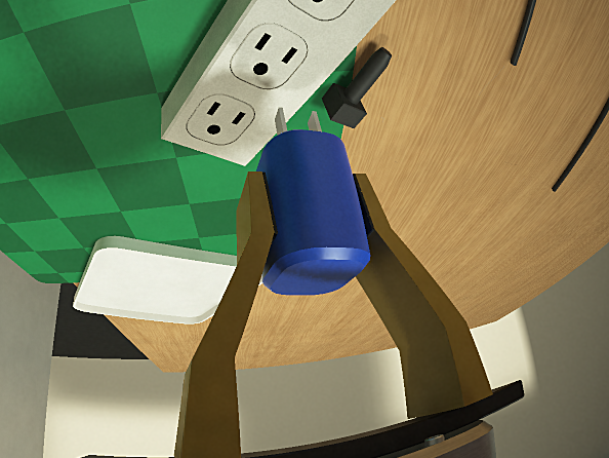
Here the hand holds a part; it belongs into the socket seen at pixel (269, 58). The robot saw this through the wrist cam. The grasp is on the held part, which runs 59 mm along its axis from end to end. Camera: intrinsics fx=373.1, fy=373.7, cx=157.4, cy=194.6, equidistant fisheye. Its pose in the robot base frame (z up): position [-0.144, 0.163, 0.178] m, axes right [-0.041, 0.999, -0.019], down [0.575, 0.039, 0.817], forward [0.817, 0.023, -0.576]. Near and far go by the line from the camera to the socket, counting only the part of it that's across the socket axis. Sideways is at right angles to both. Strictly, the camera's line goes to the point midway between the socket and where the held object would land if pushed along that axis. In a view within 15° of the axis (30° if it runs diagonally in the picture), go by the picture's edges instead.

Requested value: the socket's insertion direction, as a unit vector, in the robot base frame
[0.00, 0.00, -1.00]
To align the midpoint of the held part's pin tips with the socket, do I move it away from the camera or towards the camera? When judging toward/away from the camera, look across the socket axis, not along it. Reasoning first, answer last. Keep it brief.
Tip at (291, 124), socket at (269, 58)
Gap along the axis ≈ 23.8 mm
Pushed straight in, it lands at (278, 84)
Its miss has a component of 27.6 px away from the camera
Scale that way ≈ 1.97 px/mm
Offset = 27.6 / 1.97 = 14.0 mm
=> towards
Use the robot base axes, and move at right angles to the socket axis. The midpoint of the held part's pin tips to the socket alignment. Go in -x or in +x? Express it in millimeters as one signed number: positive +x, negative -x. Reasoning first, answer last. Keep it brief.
Move right ≈ -0.1 mm, along [-0.50, 0.87, 0.00]
Move away from the camera ≈ -14.0 mm, along [0.87, 0.50, 0.00]
x: -0.1 × -0.5 + -14.0 × 0.87 = -12.1 mm
=> -12.1
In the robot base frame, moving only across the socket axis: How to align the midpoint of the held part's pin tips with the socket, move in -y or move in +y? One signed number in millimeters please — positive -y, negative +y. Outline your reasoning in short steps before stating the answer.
Move right ≈ -0.1 mm, along [-0.50, 0.87, 0.00]
Move away from the camera ≈ -14.0 mm, along [0.87, 0.50, 0.00]
y: -0.1 × 0.87 + -14.0 × 0.5 = -7.1 mm
=> 7.1
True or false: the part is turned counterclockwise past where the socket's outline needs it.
True
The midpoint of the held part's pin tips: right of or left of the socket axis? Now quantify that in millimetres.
right, 0.1 mm
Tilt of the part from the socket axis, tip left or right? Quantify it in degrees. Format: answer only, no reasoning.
right, 4 degrees
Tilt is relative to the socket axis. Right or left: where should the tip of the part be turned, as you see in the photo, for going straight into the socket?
left
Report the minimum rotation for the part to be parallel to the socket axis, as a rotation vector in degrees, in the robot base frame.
[-3, -3, 0]
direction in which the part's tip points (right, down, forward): [0.07, -0.84, 0.54]
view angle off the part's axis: 47 degrees
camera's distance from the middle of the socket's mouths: 14.9 cm
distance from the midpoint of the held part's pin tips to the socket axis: 14.0 mm
